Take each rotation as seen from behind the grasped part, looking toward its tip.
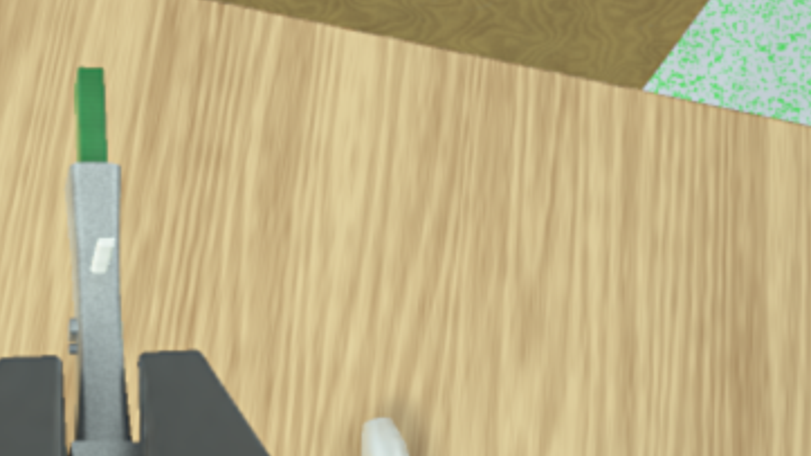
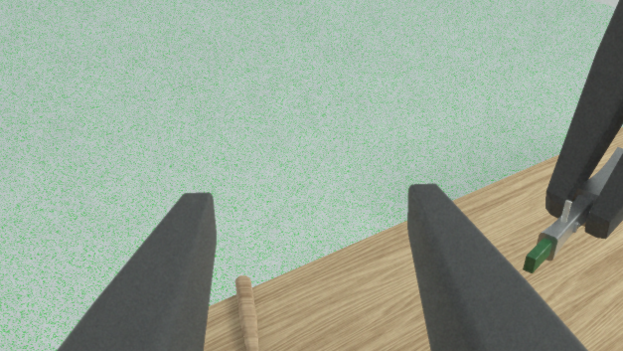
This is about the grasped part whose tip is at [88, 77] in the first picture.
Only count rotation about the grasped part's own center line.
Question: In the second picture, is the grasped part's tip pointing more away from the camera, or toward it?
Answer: toward
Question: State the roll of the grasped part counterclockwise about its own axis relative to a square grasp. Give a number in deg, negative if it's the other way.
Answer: -6.5
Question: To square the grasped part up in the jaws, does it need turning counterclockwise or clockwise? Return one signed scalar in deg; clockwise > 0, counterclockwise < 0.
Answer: -6.5
